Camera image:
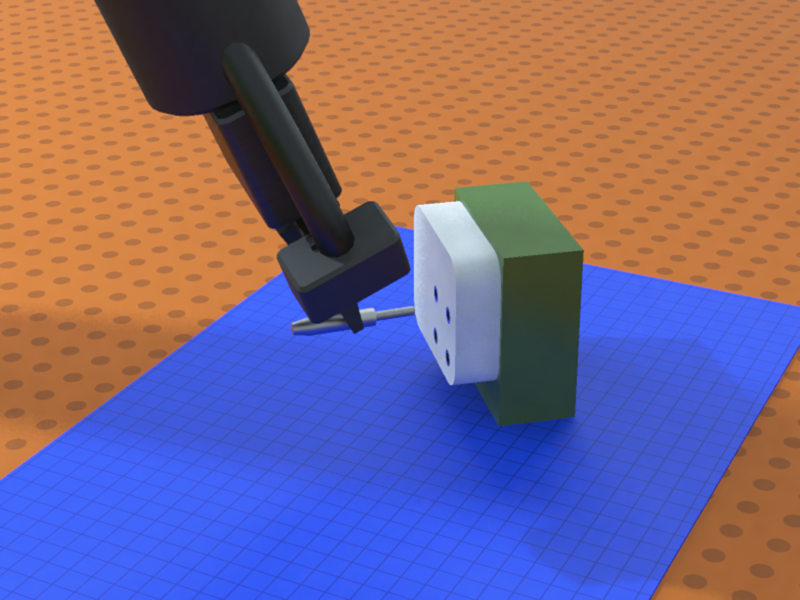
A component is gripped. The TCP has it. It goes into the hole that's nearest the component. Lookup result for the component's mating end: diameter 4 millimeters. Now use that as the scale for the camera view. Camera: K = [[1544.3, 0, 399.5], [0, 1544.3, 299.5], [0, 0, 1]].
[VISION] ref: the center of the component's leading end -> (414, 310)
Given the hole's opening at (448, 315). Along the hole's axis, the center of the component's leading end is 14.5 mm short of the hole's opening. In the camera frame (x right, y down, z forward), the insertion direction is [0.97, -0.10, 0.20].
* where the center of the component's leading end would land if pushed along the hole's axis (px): (448, 306)
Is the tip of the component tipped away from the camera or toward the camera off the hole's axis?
away
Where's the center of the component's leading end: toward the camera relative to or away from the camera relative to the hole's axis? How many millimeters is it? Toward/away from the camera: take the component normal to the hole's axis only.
toward, 1.7 mm
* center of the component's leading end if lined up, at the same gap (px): (414, 318)
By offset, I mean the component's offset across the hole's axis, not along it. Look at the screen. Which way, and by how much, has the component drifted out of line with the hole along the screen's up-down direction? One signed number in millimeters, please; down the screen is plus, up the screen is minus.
-3.5 mm
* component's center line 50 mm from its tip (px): (299, 328)
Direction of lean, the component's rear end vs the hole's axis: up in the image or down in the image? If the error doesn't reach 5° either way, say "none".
none
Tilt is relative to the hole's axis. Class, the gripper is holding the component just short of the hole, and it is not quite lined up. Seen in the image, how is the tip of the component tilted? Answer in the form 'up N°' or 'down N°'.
up 2°
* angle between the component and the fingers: 68°
